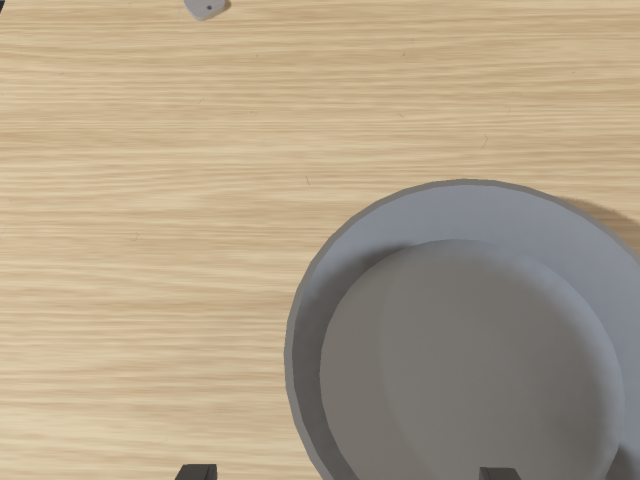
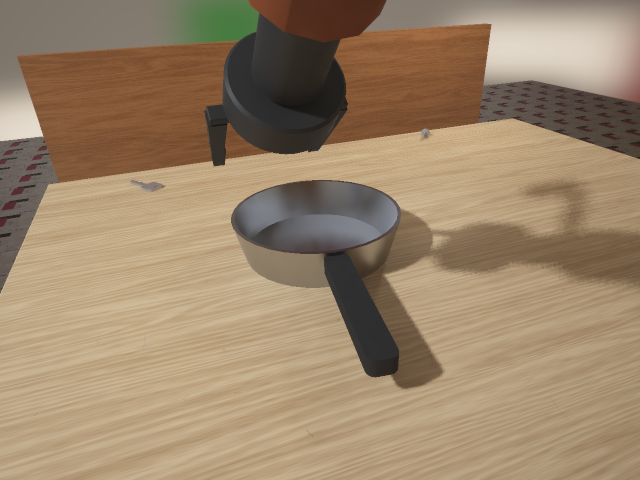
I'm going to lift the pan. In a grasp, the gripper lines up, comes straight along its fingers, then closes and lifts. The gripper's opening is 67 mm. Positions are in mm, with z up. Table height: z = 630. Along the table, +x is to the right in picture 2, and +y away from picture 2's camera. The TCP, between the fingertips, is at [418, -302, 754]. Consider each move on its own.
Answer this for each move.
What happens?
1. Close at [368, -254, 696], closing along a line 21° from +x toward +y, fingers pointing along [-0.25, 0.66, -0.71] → The fingers miss it, and close on air.
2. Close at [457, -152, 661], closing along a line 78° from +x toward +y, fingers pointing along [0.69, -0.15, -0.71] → It swings in the fingers, since they grip too far from its center of mass.
